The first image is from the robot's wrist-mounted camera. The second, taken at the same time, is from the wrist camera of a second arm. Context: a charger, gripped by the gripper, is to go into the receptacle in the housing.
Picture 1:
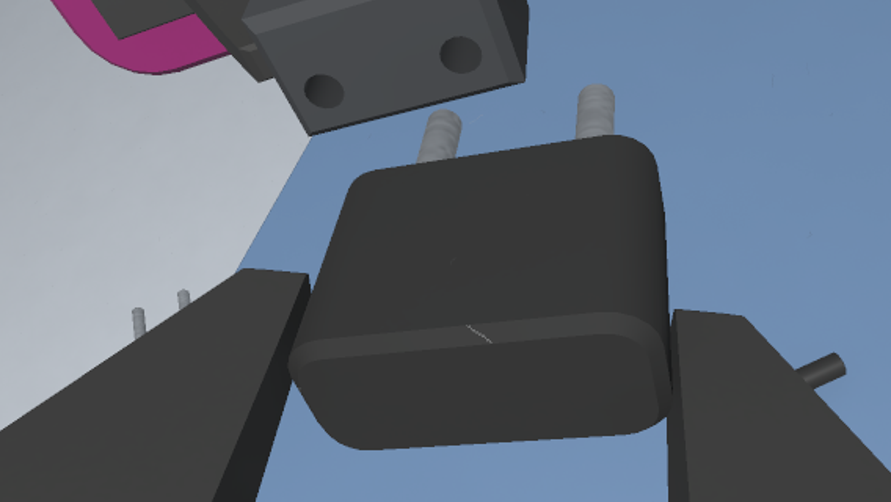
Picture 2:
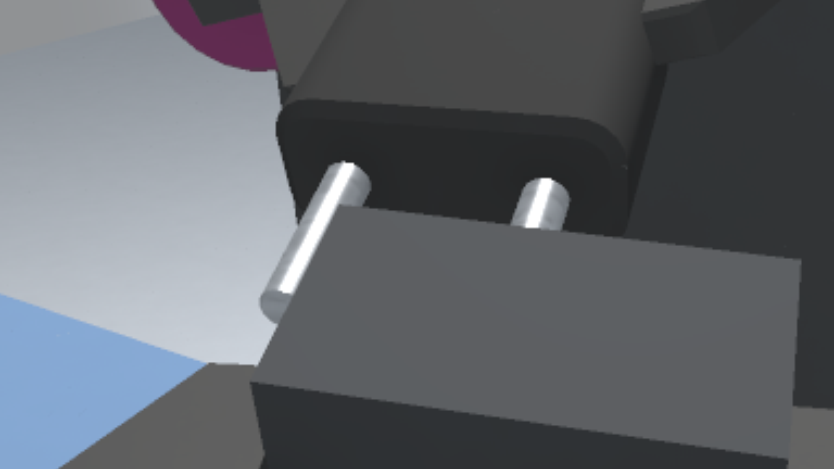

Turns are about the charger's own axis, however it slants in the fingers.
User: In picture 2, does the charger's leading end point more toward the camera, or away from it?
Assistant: Toward

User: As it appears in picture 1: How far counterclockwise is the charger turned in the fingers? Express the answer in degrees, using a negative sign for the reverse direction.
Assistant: 16
